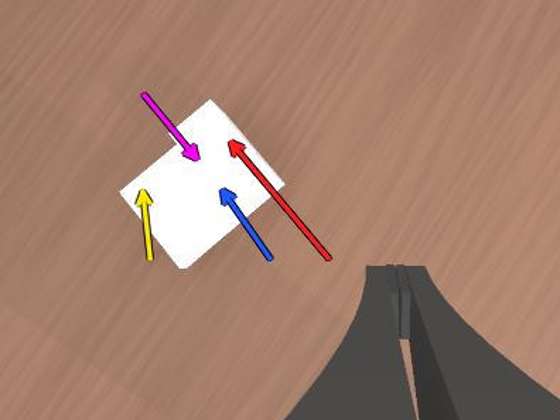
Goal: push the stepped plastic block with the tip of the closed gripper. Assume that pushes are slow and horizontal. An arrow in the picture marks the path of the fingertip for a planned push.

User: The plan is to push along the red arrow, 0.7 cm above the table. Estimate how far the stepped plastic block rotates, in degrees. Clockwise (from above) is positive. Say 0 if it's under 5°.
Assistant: -43
